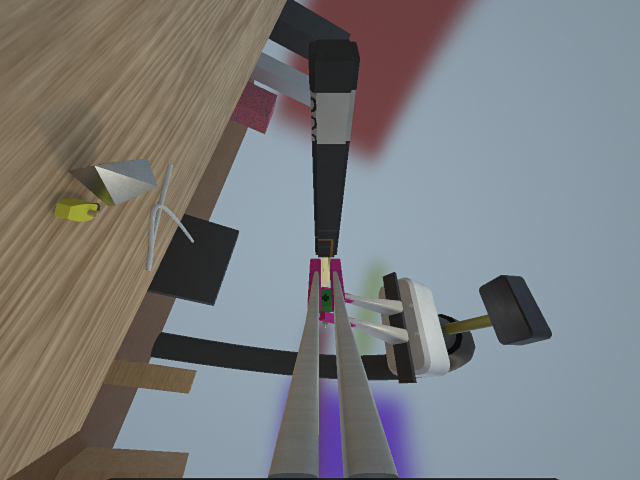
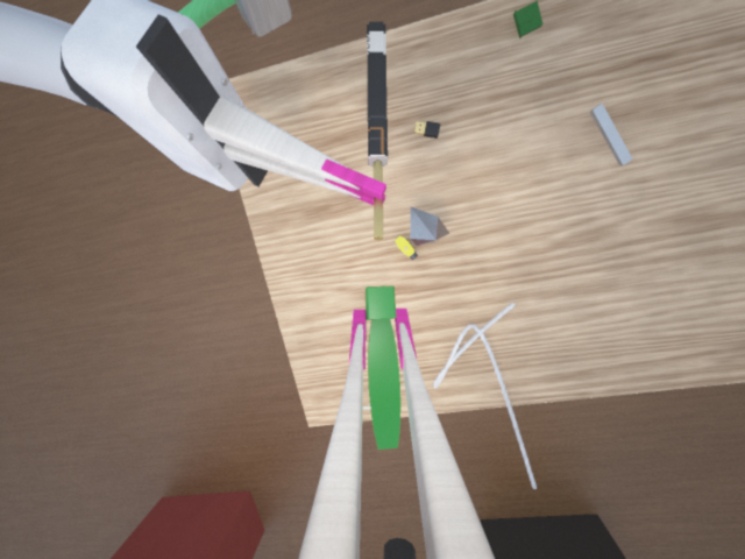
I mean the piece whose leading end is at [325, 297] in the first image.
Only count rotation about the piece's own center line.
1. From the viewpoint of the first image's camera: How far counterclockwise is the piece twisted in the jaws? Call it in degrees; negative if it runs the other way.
5
